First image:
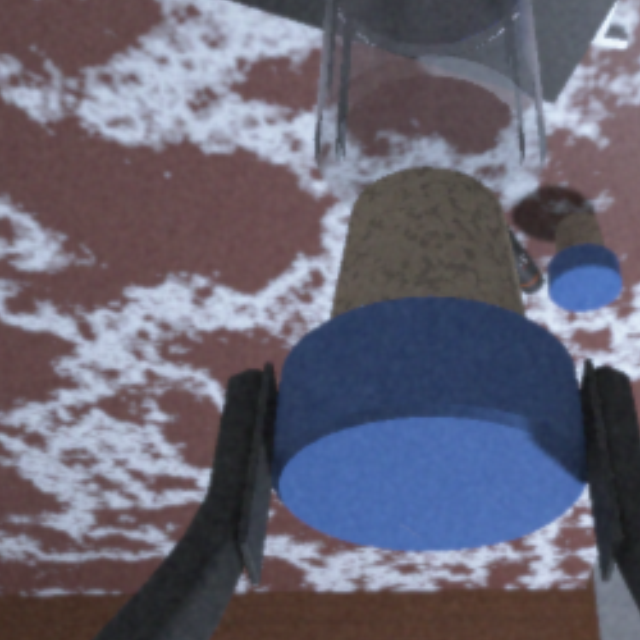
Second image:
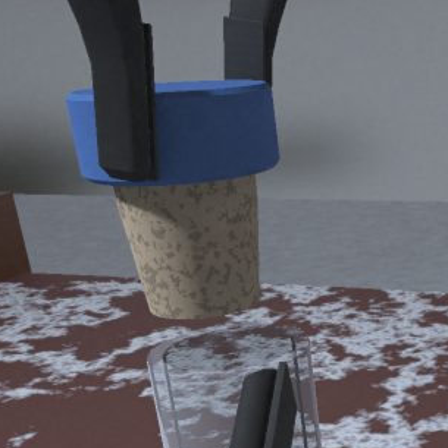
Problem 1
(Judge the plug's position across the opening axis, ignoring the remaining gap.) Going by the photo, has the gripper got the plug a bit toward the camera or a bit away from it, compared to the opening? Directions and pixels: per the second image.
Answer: A bit away from the camera, 2.9 mm.
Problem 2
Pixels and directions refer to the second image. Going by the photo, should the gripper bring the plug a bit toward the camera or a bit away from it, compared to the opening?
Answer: A bit toward the camera, 2.9 mm.
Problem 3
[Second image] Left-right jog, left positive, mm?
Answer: -3.4 mm
